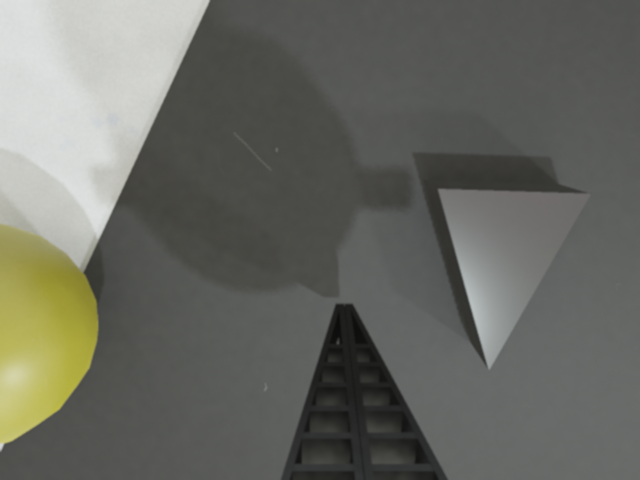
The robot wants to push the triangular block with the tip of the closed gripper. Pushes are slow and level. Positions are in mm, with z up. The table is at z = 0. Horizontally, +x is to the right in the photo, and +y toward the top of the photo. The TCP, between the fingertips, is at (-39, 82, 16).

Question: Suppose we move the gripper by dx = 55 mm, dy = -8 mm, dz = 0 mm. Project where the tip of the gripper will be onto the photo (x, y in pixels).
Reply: (498, 337)

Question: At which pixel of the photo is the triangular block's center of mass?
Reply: (494, 246)

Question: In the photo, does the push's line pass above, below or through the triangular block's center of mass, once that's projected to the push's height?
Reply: Below it

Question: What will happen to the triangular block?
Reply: It slides, and turns counterclockwise by about 20° (seen from above).
